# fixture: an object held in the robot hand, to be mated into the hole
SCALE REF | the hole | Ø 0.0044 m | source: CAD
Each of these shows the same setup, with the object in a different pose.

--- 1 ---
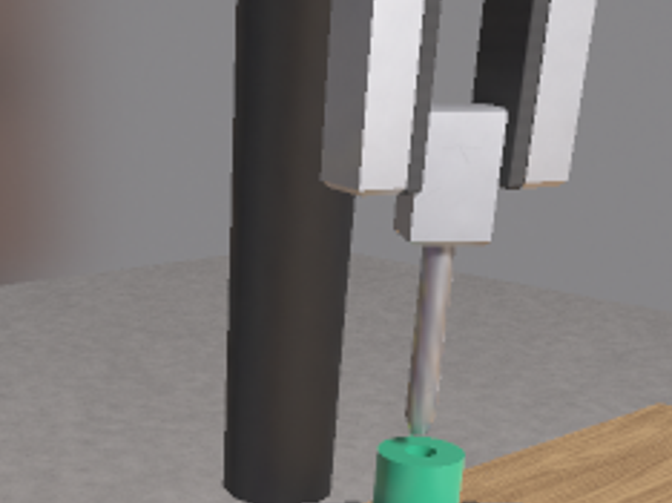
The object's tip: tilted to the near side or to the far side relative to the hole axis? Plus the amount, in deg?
0°
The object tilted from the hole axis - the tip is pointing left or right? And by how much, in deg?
0°
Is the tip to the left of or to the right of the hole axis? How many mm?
left, 0.6 mm
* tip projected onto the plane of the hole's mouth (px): [416, 448]

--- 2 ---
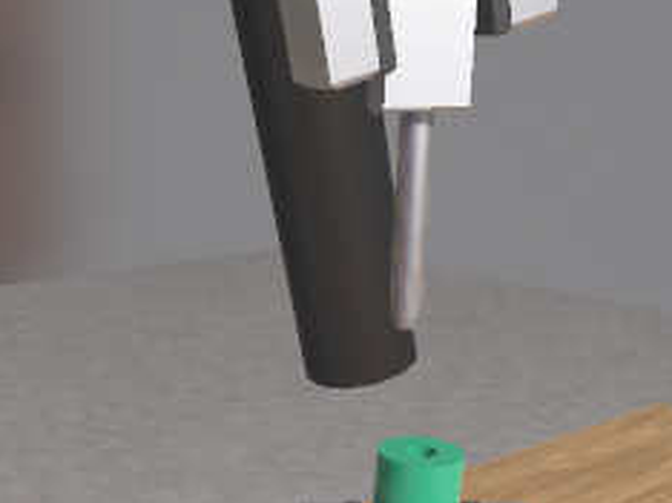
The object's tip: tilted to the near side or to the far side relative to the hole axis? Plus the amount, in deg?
near side, 3°
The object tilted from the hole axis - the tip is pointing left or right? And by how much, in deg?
right, 3°
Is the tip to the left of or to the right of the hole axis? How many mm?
left, 3.9 mm
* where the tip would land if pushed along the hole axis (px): [392, 453]

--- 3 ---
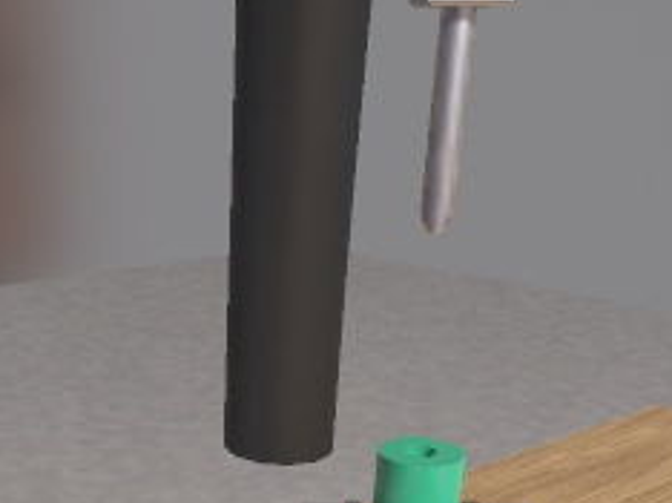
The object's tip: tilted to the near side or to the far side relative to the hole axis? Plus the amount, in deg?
0°
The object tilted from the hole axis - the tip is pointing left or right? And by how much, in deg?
0°
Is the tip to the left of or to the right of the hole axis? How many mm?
left, 1.4 mm
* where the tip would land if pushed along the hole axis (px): [411, 441]

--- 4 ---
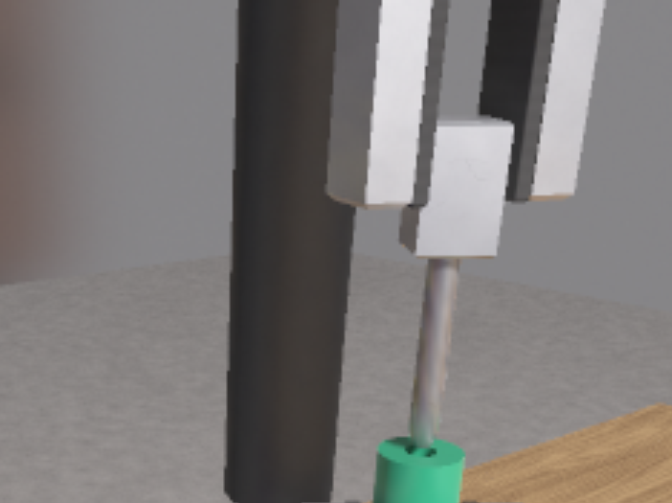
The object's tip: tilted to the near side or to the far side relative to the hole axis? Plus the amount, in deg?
0°
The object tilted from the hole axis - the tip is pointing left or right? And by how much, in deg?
0°
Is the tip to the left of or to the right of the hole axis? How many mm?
0.0 mm
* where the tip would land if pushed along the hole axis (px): [421, 451]

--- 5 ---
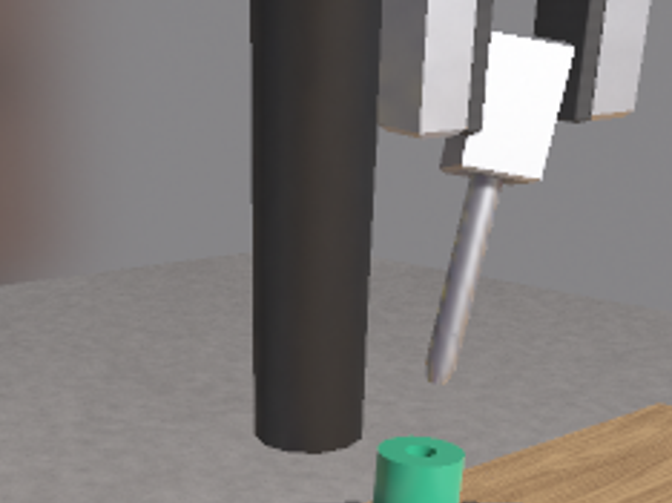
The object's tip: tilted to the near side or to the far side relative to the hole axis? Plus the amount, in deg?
near side, 11°
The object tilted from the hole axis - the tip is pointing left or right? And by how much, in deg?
left, 7°
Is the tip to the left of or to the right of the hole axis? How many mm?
right, 1.0 mm
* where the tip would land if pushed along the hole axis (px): [427, 455]

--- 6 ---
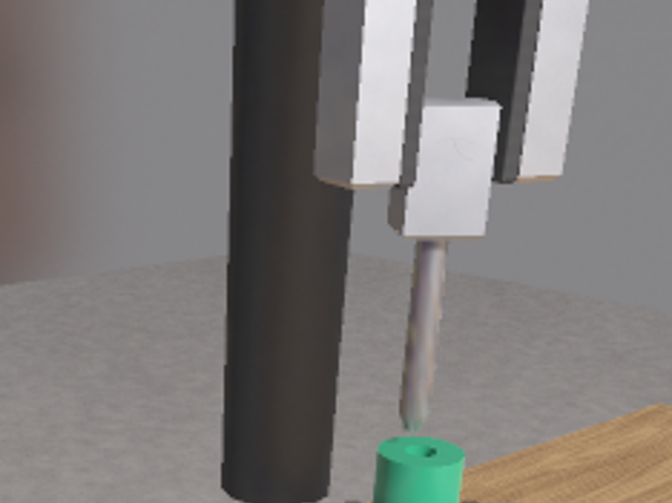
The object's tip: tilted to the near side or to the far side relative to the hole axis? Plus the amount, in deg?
0°
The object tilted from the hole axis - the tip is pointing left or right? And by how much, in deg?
0°
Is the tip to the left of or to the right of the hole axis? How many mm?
left, 1.5 mm
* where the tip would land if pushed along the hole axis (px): [410, 448]

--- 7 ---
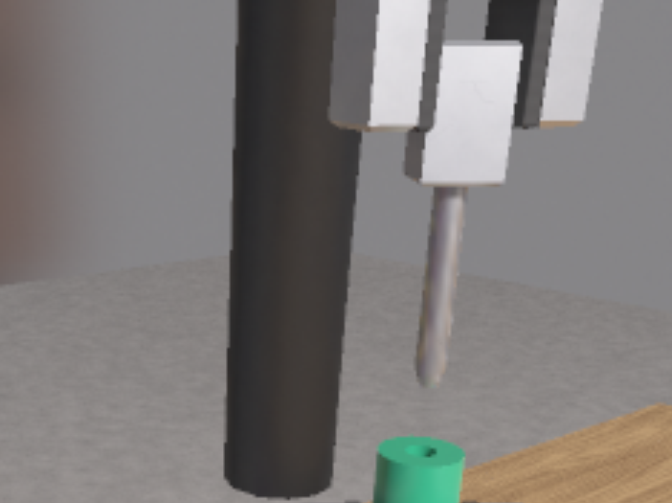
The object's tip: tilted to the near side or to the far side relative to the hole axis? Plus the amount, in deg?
0°
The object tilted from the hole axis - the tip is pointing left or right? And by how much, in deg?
0°
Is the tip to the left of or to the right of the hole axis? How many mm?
0.0 mm
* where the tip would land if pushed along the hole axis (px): [420, 450]

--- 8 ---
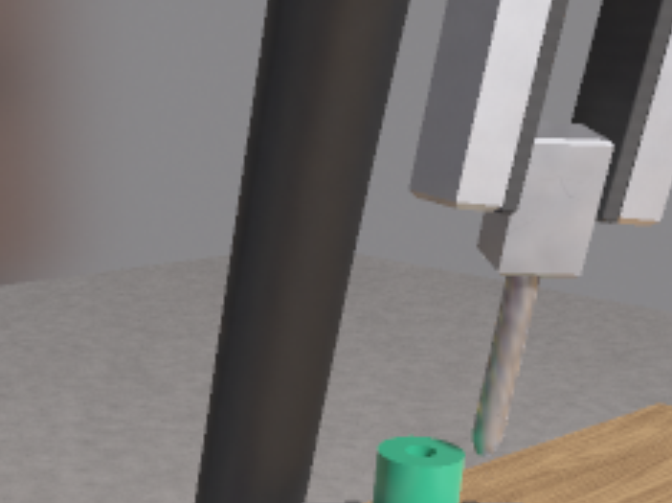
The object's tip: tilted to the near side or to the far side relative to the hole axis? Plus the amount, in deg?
far side, 6°
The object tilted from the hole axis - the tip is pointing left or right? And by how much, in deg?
left, 4°
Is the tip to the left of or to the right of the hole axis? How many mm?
right, 8.4 mm
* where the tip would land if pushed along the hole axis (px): [483, 454]
